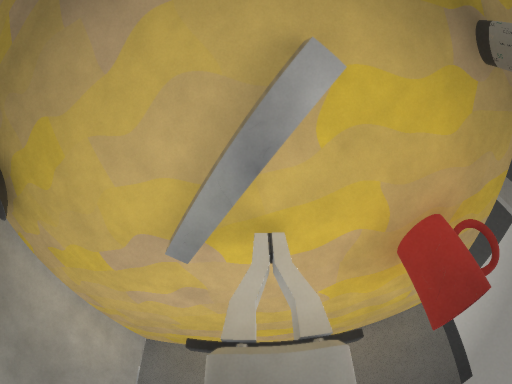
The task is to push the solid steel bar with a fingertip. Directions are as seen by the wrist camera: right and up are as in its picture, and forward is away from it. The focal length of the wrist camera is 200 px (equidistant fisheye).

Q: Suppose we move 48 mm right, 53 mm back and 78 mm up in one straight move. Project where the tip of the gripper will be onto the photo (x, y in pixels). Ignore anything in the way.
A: (360, 115)

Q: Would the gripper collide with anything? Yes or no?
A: No
